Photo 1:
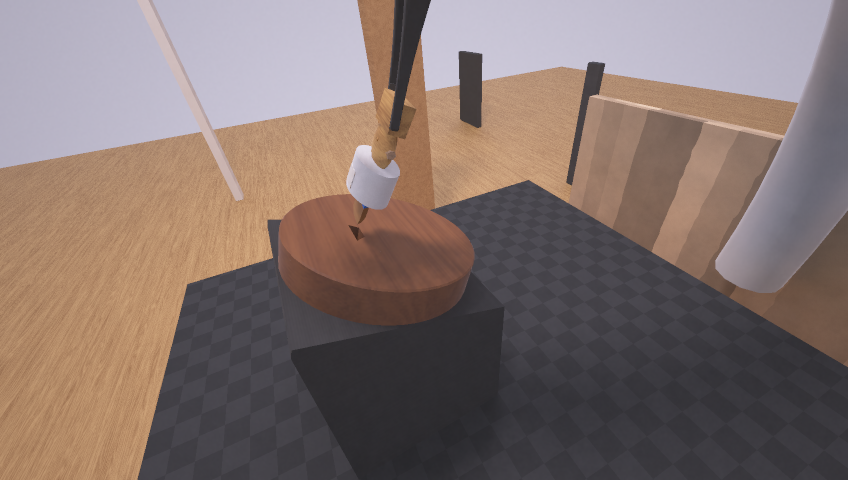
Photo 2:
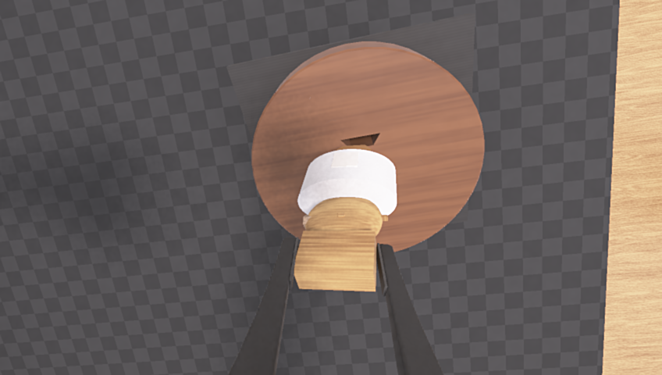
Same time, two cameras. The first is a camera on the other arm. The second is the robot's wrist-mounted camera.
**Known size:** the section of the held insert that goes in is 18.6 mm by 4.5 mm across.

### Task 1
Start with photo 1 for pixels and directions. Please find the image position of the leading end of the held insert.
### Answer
[357, 219]
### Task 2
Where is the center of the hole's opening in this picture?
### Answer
[357, 232]
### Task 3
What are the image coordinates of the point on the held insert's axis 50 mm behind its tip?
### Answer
[381, 150]
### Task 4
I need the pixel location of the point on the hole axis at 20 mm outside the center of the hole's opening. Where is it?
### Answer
[360, 205]
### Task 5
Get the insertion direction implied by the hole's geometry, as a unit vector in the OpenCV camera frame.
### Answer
[-0.22, 0.87, 0.43]
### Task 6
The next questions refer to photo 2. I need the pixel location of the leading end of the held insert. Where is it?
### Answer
[354, 147]
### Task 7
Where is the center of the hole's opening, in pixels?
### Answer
[361, 141]
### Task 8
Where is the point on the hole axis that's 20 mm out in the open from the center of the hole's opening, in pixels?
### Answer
[364, 157]
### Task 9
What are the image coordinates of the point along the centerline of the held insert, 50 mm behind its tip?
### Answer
[344, 214]
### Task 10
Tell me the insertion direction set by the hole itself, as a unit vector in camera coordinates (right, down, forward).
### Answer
[0.01, -0.51, 0.86]
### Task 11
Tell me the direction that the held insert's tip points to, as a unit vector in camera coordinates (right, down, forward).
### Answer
[0.14, -0.63, 0.76]
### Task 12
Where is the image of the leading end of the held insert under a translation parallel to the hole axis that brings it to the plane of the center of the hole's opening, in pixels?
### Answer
[352, 139]
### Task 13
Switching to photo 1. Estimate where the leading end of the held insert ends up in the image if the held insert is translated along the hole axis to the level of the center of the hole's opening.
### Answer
[355, 235]
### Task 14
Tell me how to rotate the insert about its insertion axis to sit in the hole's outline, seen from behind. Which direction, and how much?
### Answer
Counterclockwise, 3 degrees
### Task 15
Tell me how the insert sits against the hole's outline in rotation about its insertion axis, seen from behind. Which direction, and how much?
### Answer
Clockwise, 3 degrees
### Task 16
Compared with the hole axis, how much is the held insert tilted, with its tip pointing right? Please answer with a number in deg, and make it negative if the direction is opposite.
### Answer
-10
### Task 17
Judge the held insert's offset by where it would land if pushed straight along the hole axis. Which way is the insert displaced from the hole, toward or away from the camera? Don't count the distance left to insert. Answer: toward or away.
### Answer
toward
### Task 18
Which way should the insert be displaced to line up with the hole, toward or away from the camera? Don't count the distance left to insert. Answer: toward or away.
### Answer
away
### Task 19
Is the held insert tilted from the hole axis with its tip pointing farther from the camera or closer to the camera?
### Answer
Farther
